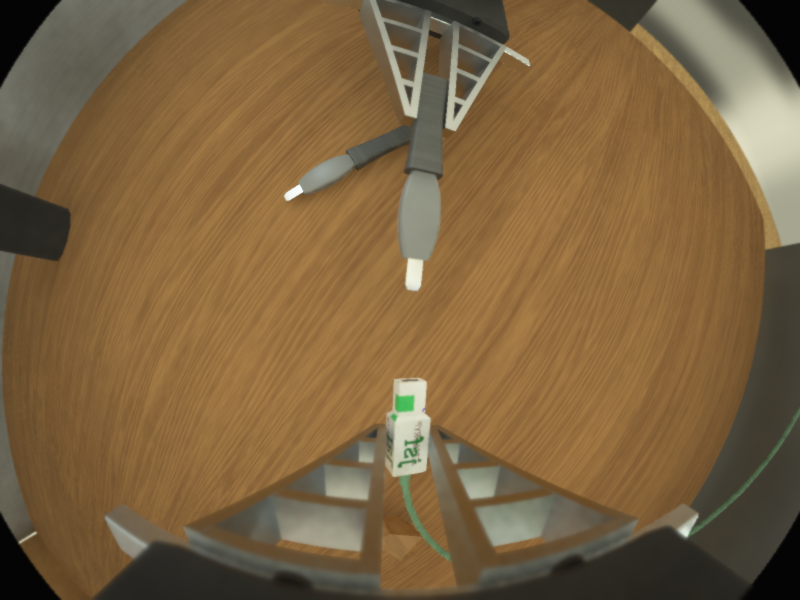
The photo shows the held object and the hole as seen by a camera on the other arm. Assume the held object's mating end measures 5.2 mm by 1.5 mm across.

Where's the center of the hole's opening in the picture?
(410, 380)

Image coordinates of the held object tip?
(412, 290)

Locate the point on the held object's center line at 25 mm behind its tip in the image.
(419, 215)

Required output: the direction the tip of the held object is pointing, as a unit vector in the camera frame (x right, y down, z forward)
[-0.10, 0.99, 0.03]

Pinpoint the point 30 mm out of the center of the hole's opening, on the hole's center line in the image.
(414, 286)

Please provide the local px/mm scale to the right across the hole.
3.1

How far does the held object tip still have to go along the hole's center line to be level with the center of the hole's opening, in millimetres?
29.0 mm

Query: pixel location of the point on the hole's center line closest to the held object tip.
(414, 289)

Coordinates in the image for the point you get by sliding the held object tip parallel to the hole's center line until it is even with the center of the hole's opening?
(407, 378)

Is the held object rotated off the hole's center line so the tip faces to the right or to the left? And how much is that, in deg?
4° left

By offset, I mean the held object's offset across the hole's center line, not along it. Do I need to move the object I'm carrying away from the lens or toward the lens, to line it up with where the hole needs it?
I need to move it toward the lens.

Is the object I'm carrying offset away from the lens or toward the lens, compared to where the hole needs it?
It's offset away from the lens.

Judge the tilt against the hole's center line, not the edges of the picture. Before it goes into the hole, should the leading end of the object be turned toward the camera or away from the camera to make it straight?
toward

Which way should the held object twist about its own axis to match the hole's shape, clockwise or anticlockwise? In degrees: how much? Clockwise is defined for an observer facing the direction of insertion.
Unclear from this view: somewhere between 14° clockwise and 16° anticlockwise. I'd look again from closer, or from another side.

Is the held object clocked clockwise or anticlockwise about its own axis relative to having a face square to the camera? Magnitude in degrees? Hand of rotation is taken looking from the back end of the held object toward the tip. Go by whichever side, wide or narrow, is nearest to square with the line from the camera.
Hard to tell from this view: probably between 6° clockwise and 24° anticlockwise. A closer look or another angle would help.

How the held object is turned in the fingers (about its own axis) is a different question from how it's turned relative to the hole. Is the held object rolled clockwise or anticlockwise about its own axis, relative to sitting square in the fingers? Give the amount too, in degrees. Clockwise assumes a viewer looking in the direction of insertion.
Hard to tell from this view: probably between 30° clockwise and 0°. I'd look again from closer, or from another side.

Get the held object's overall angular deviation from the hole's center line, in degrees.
6
